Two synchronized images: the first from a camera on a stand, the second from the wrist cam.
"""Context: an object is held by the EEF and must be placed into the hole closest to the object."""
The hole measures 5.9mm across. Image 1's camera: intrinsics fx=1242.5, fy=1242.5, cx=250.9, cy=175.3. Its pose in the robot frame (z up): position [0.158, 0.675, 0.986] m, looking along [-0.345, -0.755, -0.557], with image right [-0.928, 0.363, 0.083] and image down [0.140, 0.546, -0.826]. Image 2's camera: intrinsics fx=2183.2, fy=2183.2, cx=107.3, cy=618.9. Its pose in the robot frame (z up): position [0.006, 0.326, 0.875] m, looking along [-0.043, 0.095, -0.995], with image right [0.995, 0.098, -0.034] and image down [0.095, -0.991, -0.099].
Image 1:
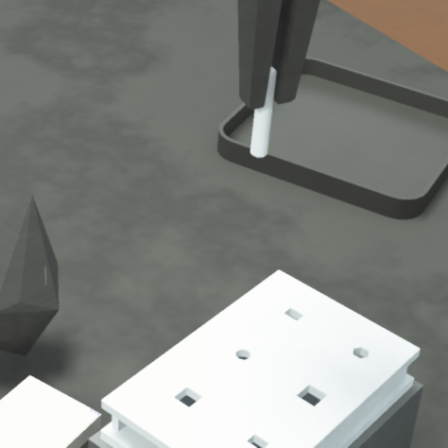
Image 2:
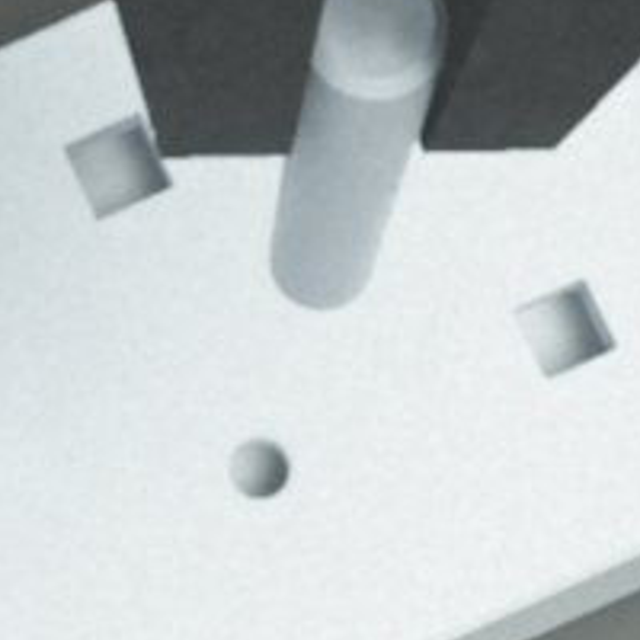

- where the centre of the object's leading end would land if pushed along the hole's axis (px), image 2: (261, 506)

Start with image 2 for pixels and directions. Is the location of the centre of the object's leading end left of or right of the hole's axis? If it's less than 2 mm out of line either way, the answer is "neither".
neither

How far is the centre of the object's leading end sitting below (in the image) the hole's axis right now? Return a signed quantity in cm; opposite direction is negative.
0.37

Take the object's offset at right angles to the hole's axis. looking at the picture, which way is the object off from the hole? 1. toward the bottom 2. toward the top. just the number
1
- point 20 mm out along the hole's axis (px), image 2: (267, 427)
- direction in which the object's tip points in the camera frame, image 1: [-0.09, 0.81, 0.57]
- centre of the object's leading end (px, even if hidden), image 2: (320, 262)

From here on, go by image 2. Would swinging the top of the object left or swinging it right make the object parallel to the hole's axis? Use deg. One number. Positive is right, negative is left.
-0.2
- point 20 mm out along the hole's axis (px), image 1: (247, 312)
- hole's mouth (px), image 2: (259, 467)
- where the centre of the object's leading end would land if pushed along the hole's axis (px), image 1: (238, 347)
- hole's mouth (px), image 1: (243, 353)
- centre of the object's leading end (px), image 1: (258, 153)
